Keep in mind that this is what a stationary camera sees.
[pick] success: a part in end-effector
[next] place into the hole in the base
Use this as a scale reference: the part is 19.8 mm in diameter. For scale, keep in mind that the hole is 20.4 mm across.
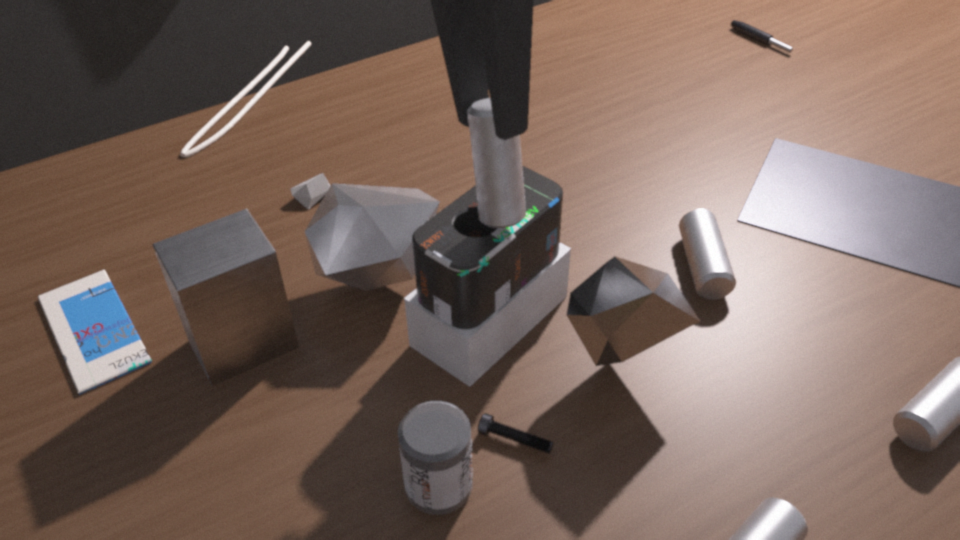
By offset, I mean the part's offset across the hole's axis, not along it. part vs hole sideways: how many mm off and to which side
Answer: 11 mm, right
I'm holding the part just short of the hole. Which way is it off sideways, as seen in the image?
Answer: Right.
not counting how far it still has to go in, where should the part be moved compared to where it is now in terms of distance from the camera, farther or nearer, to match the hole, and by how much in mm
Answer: farther, 6 mm
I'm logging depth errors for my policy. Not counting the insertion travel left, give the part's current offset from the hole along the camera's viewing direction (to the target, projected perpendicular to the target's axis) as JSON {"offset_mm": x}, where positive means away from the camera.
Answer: {"offset_mm": -6}
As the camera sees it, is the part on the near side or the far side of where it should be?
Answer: the near side
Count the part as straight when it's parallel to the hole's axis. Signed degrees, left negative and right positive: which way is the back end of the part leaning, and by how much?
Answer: -5°
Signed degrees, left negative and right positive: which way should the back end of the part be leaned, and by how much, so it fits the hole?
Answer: +5°
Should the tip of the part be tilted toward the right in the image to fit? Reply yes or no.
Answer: no
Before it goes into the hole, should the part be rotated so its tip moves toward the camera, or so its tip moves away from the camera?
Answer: It should be rotated so its tip moves away from the camera.
